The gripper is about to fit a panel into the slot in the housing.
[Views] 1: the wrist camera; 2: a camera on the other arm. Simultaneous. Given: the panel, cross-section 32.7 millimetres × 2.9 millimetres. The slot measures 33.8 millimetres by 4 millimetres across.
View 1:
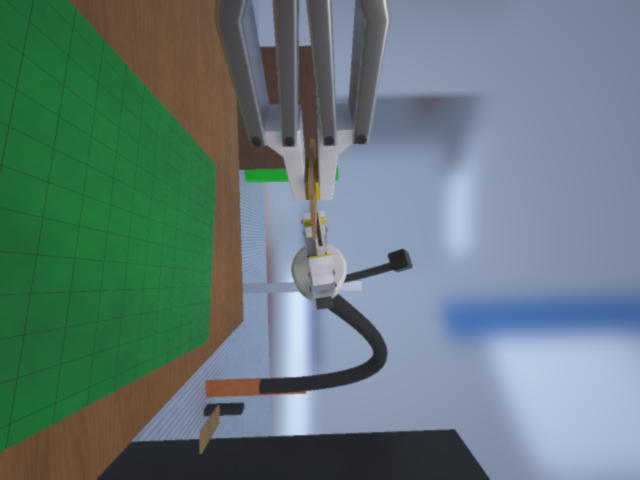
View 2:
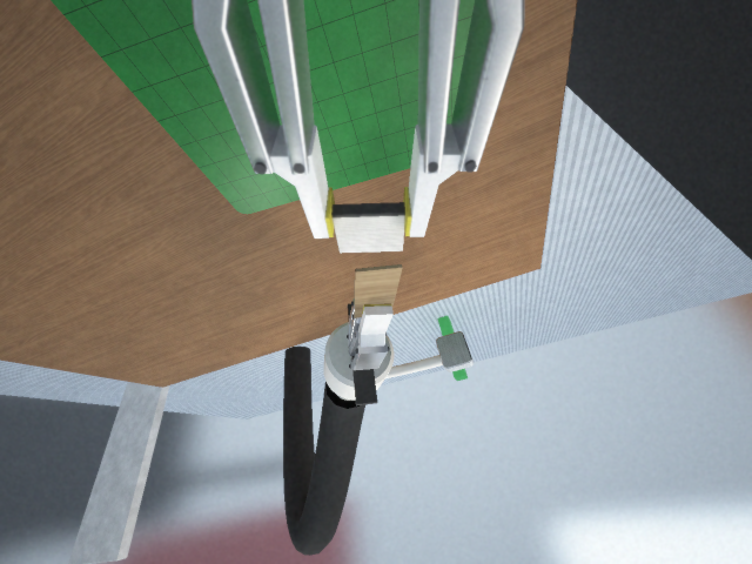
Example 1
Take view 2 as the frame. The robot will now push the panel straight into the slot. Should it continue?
Not yet. Swing the panel's tail end 5.8° right, pivoting on its tip. Roll it 9.2° counterclockwise, as seen from its tail end. Shift the panel 4.2 mm left and 2.8 mm closer to the camera. Then slide it straight in.
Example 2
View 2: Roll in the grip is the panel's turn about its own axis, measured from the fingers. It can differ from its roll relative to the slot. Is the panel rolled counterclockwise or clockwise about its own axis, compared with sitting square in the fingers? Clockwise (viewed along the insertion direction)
Clockwise
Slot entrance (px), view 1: (318, 229)
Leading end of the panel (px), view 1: (314, 221)
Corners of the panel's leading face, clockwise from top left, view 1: (313, 204), (317, 204), (316, 239), (312, 239)
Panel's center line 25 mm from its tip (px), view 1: (313, 203)
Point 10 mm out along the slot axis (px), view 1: (318, 224)
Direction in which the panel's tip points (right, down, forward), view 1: [0.00, 0.45, 0.89]
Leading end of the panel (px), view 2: (378, 268)
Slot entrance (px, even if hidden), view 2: (371, 246)
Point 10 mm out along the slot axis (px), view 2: (371, 257)
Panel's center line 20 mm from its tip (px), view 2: (376, 284)
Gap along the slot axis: 25.6 mm
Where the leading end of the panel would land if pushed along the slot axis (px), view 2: (377, 243)
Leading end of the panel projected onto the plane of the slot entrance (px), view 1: (315, 233)
